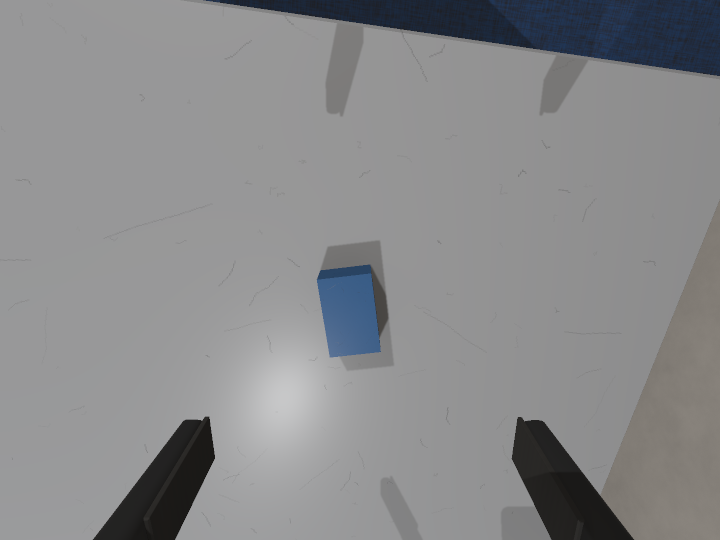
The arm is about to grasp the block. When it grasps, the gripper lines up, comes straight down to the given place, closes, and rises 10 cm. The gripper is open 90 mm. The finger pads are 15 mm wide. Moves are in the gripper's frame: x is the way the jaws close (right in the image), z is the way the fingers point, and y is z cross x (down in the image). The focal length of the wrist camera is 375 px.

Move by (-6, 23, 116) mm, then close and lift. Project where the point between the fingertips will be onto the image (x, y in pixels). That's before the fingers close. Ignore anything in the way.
(353, 333)

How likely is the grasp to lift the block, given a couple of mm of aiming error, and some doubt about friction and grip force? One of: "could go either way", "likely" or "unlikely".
likely

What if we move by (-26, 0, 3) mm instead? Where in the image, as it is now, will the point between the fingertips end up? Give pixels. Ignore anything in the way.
(277, 432)

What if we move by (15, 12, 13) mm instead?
(406, 440)

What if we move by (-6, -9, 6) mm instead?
(343, 401)

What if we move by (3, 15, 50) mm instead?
(369, 384)

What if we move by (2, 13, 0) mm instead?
(368, 473)

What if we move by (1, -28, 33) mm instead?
(366, 308)
